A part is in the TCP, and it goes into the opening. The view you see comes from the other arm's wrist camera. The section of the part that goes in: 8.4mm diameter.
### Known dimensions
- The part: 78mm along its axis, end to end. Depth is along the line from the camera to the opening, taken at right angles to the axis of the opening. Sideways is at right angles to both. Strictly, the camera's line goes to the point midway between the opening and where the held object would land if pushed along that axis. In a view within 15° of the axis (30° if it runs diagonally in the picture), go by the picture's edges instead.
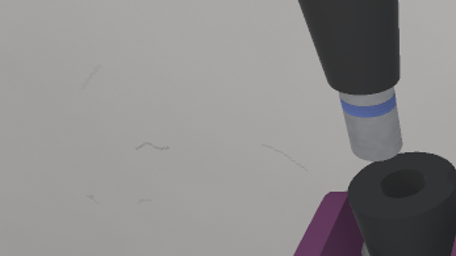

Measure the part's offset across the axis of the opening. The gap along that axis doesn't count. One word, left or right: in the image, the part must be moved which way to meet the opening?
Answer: right
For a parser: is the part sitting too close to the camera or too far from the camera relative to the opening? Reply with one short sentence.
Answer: It is too close to the camera.
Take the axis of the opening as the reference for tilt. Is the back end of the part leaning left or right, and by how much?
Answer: Right, 5°
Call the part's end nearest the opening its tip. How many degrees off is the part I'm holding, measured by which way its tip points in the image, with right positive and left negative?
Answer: -5°
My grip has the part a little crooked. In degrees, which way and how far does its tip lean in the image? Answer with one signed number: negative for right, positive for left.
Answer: 5°
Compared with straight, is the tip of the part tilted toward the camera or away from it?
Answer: The tip is tilted 3° away from the camera.
